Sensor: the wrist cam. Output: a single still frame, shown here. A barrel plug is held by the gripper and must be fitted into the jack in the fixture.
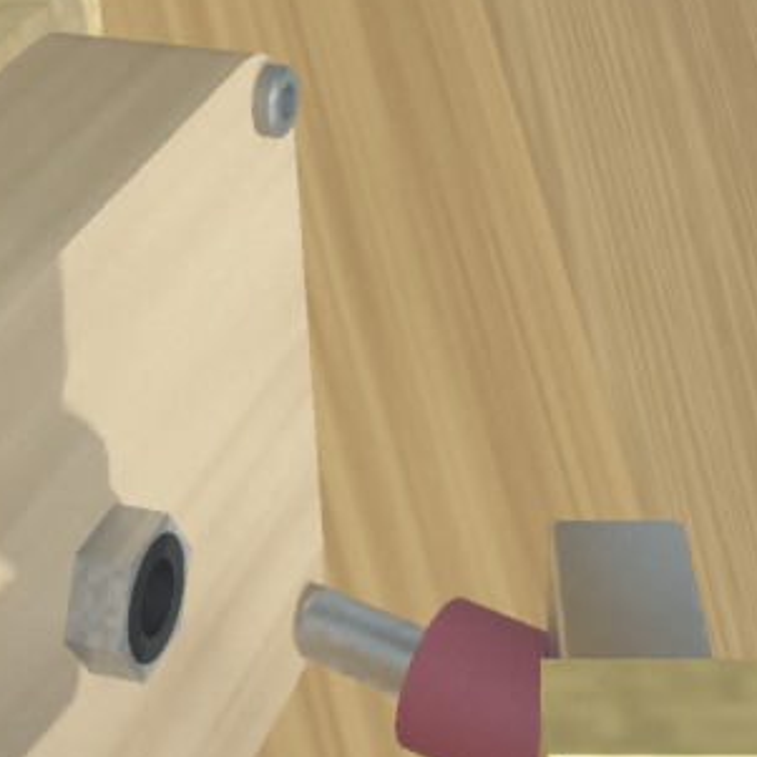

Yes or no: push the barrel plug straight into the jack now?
No. Tilt the barrel plug's rear end 11 degrees toward the top of the picture and 4 degrees further from the camera, pivoting on its tip. Shift the barrel plug 0.6 mm toward the bottom of the picture and 0.8 mm nearer to the camera. Then slide it straight in.

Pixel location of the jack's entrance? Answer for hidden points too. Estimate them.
(156, 598)

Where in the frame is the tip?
(307, 618)

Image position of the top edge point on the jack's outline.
(165, 558)

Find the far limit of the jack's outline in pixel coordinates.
(171, 600)

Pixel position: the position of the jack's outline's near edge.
(141, 595)

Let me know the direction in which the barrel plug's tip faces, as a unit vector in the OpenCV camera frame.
[-0.88, -0.26, 0.40]

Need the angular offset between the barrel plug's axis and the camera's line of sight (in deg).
68 degrees

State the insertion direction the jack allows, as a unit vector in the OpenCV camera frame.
[-0.95, -0.10, 0.30]

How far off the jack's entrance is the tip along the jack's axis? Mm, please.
12.1 mm

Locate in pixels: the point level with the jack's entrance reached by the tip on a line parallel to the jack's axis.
(162, 591)

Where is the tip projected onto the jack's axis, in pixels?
(302, 625)
